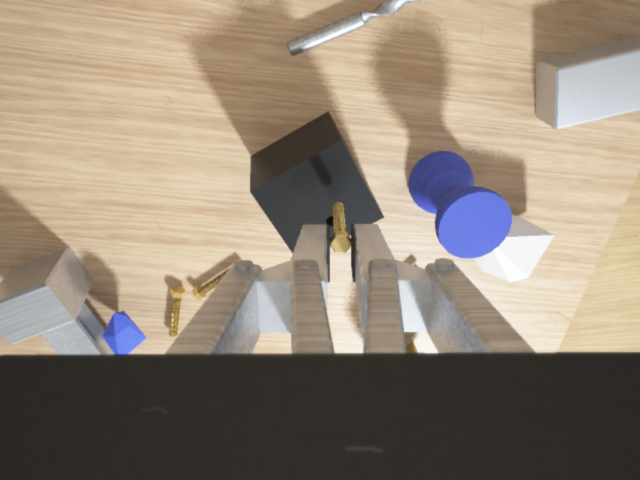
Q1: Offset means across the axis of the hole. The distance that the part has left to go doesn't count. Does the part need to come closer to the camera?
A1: No.
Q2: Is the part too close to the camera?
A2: Yes.
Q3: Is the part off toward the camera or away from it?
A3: toward
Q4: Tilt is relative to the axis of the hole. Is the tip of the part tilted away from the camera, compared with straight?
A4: Yes
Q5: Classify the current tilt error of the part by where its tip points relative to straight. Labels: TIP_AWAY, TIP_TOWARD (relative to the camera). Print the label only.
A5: TIP_AWAY
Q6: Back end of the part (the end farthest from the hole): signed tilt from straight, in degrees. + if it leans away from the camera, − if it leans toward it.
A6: -2°
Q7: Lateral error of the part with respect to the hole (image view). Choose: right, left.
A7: Right
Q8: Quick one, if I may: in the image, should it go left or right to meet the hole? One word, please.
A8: left
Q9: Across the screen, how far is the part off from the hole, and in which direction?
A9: 3.8 mm to the right
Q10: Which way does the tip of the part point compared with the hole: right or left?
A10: Right
